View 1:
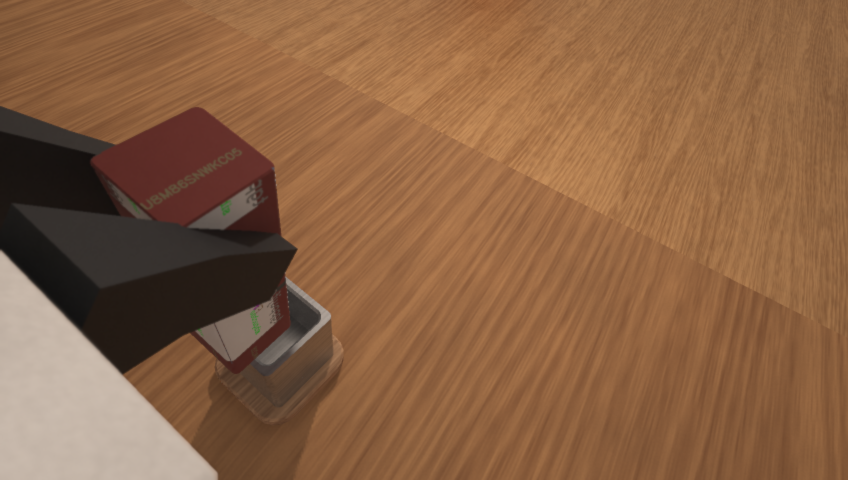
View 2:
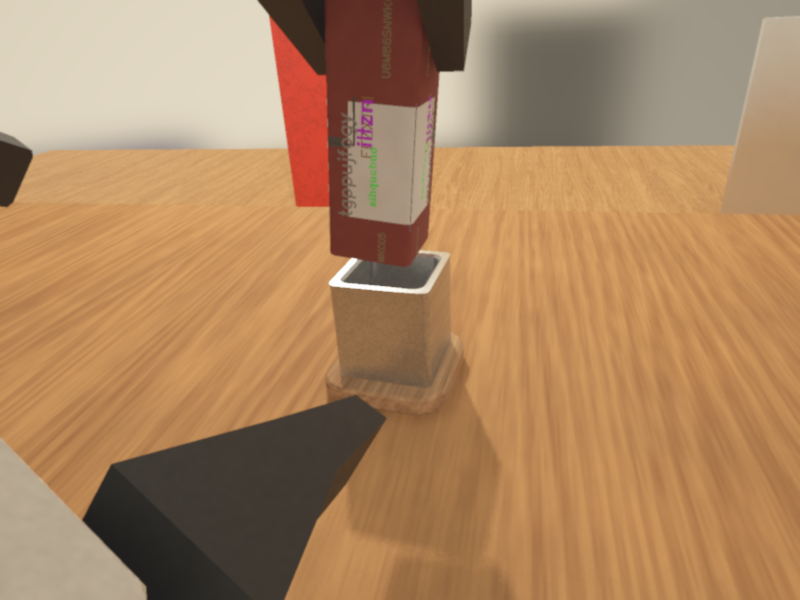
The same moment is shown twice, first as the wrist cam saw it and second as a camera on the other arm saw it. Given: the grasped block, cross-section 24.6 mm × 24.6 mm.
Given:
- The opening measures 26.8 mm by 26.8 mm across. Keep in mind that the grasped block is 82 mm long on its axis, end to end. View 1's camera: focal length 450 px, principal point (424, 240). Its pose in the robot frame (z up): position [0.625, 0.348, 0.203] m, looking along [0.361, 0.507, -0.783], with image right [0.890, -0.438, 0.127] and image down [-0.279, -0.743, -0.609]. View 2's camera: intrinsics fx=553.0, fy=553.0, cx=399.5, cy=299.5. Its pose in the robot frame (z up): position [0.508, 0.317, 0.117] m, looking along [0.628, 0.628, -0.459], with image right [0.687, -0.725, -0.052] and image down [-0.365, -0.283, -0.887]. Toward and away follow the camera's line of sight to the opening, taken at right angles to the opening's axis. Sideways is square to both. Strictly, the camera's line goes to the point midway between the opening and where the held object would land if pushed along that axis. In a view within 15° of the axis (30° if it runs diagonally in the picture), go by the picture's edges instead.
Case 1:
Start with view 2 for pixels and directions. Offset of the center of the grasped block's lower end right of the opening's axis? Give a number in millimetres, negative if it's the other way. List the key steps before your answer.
Leading end at (380, 245), opening at (392, 268)
Gap along the axis ≈ 12.9 mm
Pushed straight in, it lands at (383, 283)
Its miss has a component of 9.6 px left
Scale that way ≈ 3.06 px/mm
Offset = 9.6 / 3.06 = 3.1 mm
Answer: -3.1
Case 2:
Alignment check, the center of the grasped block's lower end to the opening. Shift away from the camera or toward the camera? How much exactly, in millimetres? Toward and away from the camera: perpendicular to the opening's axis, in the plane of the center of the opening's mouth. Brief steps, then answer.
View 2: leading end at (380, 245), opening at (392, 268)
View 1: leading end at (240, 326), opening at (271, 319)
Let g be the gap along the axis, d the offset away from view 2's camera, and s the offset to the right in view 2
s ≈ -3.1 mm
In view 2 it looks 7.0 mm out along the axis: 0.91 g + 0.41 d = 7.0
In view 1 it looks -10.2 mm across the axis (right is positive): 0.68 d + 0.73 s = -10.2
Solving: g = 13.0 mm, d = -11.7 mm
Answer: 11.7 mm away
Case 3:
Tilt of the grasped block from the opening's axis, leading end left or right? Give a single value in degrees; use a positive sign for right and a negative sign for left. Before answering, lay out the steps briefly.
Leading end at (380, 245)
50 mm back along its center line: (385, 70)
If it were straight, that would be at (368, 69)
The difference has a component of 17.2 px right
At about 3.8 px/mm, that's 17.2 / 3.8 = 4.5 mm
Its upper end leans asin(4.5 / 50) = 5° that way, so its leading end points left
Answer: -5
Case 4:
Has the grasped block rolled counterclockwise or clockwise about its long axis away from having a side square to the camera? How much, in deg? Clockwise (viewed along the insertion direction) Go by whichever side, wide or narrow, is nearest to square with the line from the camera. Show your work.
Across its leading end, its midline runs from (344, 240) to (418, 251)
Square to the camera, that would run from (342, 244) to (419, 246)
So it's rolled about 17° clockwise
Answer: 17° clockwise
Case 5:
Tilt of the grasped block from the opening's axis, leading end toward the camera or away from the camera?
Away
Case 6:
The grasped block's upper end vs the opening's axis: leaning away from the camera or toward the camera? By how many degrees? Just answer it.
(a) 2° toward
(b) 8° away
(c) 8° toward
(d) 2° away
a
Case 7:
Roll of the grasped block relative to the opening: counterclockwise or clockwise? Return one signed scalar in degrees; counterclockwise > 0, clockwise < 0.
+1
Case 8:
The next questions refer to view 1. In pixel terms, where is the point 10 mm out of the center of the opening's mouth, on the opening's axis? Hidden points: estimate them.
(267, 306)
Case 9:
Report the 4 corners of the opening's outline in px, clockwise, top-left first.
(218, 321), (274, 277), (322, 316), (267, 366)
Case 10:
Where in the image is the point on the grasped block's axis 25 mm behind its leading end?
(229, 294)
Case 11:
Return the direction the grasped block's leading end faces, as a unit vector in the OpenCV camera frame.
[-0.20, 0.55, 0.81]
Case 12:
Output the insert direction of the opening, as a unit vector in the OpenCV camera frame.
[-0.13, 0.61, 0.78]
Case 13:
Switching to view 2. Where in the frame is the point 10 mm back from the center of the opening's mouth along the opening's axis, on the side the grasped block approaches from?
(390, 240)
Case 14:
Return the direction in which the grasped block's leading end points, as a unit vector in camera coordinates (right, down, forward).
[-0.04, 0.87, 0.49]
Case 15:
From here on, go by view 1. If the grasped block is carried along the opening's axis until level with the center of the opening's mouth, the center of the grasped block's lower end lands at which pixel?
(247, 342)
